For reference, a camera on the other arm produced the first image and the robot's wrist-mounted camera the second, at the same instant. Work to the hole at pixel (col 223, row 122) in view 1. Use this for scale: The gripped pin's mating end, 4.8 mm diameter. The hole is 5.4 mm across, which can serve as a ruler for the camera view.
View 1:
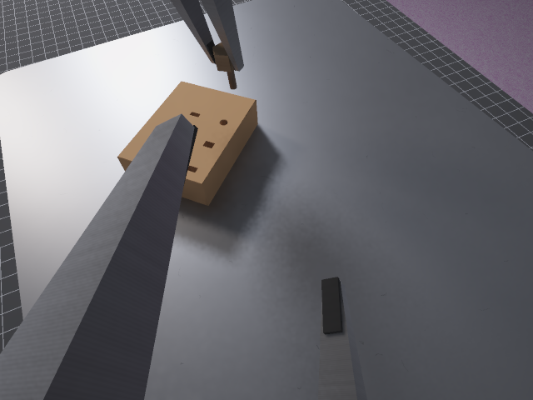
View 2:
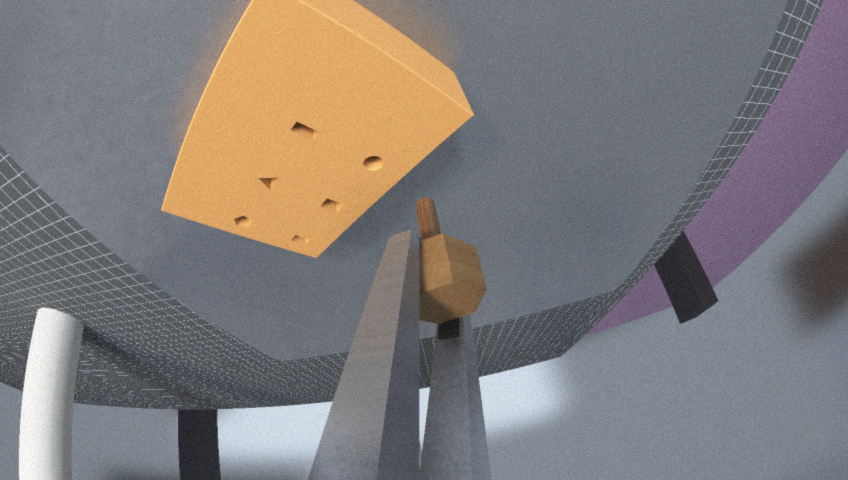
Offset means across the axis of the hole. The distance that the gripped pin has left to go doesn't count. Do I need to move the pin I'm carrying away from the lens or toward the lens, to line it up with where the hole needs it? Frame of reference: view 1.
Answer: I need to move it toward the lens.
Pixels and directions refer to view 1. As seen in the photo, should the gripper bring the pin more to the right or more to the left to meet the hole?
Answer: It should bring it more to the left.
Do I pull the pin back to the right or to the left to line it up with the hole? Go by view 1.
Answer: left
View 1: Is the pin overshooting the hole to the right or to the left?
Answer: right
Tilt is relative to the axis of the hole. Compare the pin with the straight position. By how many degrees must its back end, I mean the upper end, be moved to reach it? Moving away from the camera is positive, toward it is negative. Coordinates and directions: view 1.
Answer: -5°
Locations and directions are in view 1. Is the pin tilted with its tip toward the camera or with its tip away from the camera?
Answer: It's tilted 5° with its tip toward the camera.
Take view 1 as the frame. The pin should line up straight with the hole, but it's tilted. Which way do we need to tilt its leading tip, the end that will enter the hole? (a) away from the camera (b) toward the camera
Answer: a
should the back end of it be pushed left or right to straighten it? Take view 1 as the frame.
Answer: right
